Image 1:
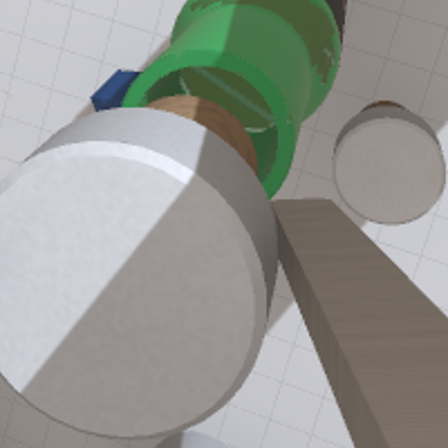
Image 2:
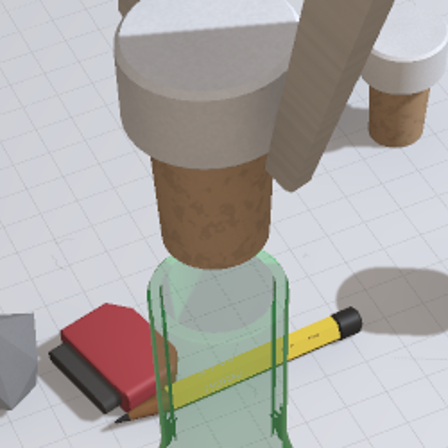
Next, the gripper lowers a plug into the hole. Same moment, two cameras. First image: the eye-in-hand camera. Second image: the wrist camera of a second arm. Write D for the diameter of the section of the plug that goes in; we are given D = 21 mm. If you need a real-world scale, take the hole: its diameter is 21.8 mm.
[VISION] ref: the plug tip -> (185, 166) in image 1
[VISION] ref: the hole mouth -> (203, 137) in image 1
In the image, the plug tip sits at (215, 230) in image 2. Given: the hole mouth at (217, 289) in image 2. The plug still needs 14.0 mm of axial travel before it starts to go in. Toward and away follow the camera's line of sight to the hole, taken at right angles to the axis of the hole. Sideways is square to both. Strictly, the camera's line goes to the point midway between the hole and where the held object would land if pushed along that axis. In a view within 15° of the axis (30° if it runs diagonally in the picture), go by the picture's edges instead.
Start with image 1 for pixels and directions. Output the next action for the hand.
It's lined up and straight, so slide it straight in.
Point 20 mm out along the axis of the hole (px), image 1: (178, 182)
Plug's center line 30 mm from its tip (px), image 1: (131, 256)
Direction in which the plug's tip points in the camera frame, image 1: [0.21, -0.14, 0.97]
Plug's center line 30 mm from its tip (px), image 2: (209, 85)
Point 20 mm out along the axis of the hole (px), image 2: (214, 205)
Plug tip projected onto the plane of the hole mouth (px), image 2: (217, 288)
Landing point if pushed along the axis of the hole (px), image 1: (202, 136)
